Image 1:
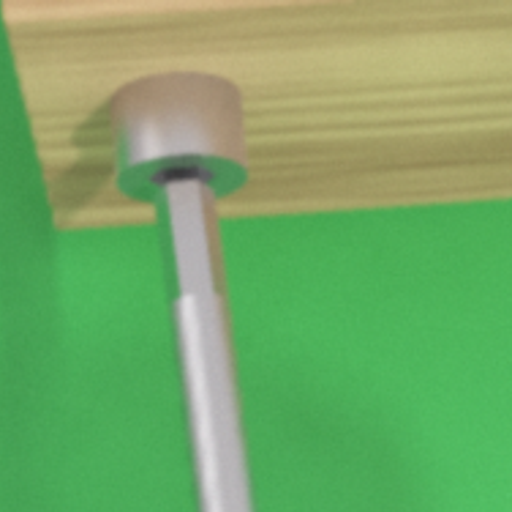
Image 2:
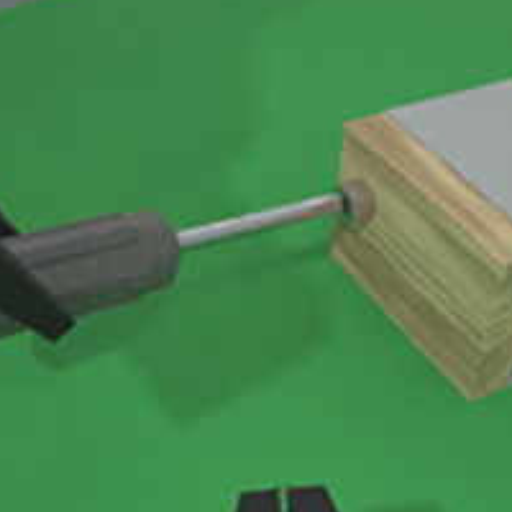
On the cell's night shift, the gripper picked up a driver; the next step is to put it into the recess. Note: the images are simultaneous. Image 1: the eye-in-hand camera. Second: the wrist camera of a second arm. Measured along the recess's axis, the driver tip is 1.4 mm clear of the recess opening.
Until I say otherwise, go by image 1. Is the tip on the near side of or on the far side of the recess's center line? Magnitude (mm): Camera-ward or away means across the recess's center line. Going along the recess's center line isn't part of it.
1.2 mm to the near side
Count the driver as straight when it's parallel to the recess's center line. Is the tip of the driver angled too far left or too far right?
Too far left
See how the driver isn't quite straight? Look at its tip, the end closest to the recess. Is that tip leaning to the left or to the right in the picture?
Left
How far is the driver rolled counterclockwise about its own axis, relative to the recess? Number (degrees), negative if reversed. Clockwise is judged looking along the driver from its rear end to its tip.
0
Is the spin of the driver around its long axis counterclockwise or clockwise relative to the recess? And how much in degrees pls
0°
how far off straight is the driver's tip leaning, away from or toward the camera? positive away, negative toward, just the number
+6°
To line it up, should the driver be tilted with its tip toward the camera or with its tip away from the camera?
Tilt it 6° with its tip toward the camera.
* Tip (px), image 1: (182, 190)
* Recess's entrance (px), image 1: (182, 180)
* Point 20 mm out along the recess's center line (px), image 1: (201, 423)
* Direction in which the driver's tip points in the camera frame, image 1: [-0.14, -0.95, 0.27]
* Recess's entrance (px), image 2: (341, 205)
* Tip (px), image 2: (337, 202)
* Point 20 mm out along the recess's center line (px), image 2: (272, 226)
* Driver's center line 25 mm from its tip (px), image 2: (253, 224)
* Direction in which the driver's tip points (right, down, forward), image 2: [0.81, -0.22, 0.54]
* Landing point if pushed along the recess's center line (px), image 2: (342, 201)
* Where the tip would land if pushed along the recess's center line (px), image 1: (181, 174)
